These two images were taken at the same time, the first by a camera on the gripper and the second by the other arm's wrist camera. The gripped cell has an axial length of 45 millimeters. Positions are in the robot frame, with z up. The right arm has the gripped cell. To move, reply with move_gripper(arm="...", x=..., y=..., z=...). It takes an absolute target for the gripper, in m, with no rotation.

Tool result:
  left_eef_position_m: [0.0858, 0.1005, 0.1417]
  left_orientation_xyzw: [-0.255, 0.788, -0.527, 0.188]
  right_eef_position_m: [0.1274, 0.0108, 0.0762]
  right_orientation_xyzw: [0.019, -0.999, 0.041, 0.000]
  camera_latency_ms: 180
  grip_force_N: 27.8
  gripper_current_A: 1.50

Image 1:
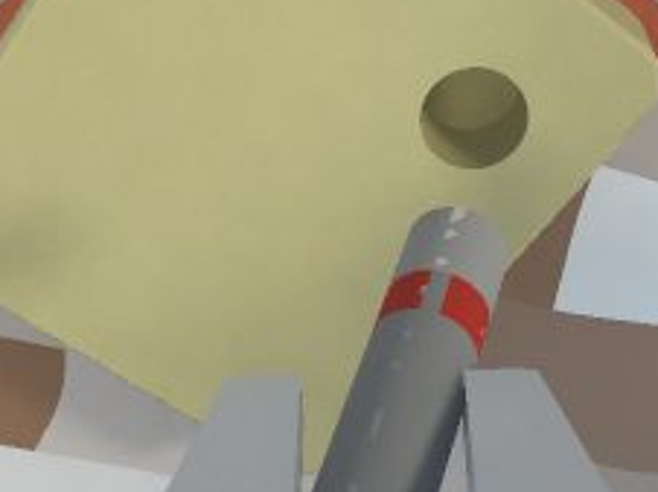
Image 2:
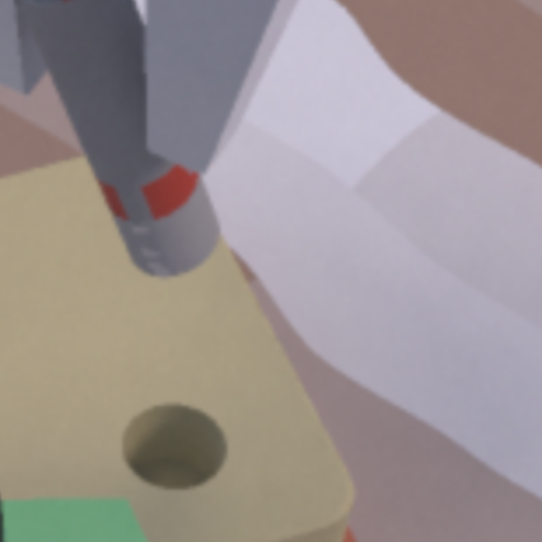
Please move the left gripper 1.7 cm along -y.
move_gripper(arm="left", x=0.0858, y=0.0835, z=0.1417)
